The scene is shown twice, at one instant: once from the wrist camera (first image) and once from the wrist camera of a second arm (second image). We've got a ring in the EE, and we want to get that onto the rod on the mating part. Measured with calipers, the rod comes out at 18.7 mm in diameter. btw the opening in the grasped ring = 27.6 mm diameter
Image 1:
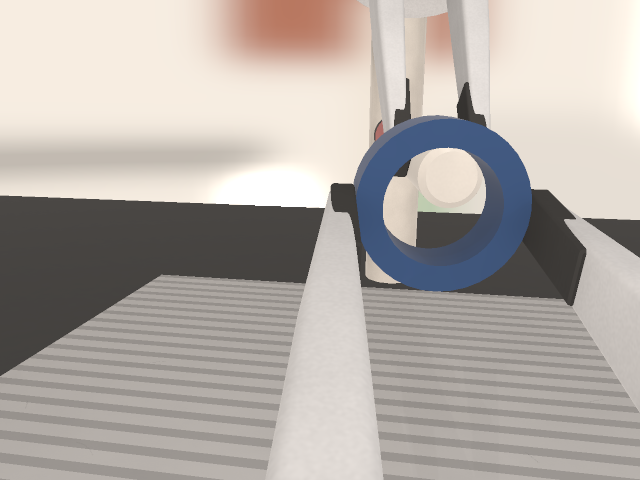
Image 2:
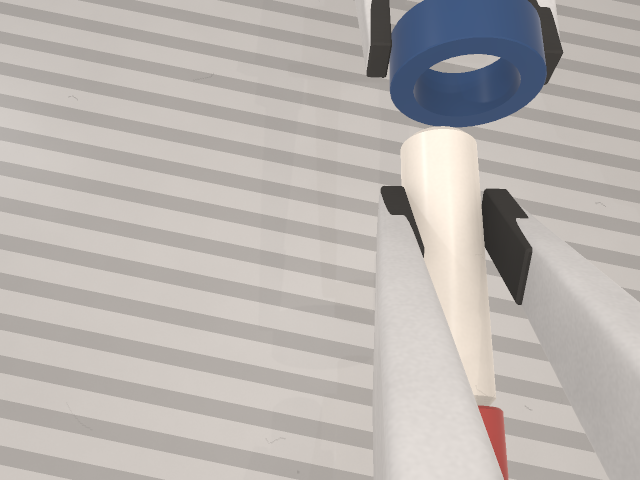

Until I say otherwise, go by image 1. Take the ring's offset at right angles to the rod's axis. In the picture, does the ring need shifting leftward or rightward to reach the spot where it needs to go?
It needs shifting rightward.
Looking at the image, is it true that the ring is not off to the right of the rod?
Yes
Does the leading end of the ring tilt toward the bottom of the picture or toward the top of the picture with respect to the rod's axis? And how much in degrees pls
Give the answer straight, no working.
0.0°
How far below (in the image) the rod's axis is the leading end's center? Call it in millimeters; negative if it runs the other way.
+2
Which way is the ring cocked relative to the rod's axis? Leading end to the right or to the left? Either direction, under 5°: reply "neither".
neither
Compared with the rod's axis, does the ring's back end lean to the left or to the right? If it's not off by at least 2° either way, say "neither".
neither
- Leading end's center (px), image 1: (431,196)
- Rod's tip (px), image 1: (451,177)
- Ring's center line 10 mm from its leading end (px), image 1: (439,204)
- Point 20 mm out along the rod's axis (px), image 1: (469,190)
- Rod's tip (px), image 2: (437,141)
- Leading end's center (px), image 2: (466,87)
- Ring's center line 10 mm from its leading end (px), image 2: (463,56)
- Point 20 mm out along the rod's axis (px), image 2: (434,75)
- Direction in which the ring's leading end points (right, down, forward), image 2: [-0.03, 0.94, -0.35]
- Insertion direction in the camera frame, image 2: [-0.03, 0.94, -0.35]
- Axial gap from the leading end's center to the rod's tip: 18 mm
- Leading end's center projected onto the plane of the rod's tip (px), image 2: (470,147)
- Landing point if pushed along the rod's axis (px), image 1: (419,184)
